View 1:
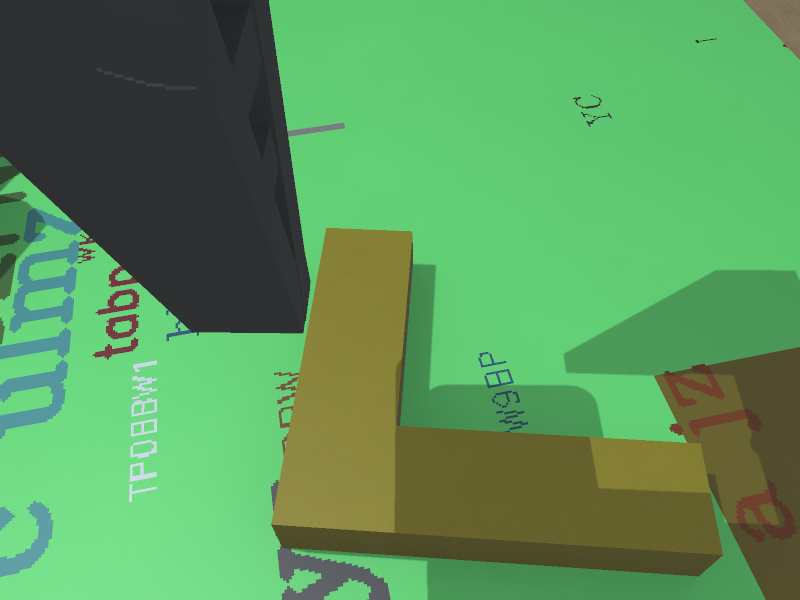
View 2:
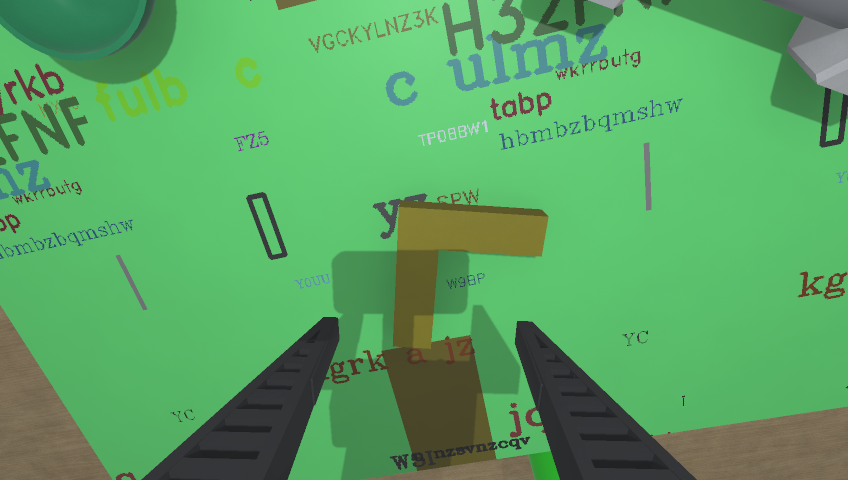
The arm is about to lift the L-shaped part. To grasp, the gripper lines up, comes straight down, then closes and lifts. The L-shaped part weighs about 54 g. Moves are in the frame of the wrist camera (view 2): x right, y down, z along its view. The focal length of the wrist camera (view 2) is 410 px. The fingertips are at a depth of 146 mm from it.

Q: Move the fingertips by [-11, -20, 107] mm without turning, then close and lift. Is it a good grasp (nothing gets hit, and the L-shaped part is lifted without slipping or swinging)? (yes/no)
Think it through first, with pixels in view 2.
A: Open fingertips: [356, 258] and [458, 260]
Their height above the table: 9 mm
Way in: clear.
The fingers overlap it by 6 mm from their tips.
Width at the pads: 25 mm
Once gripped, the pads press on it head-on.
Weight: about 54 g
Center of mass: [444, 258], 17 mm horizontally from the middle of where it's gripped
The pads can hold that.
Answer: yes
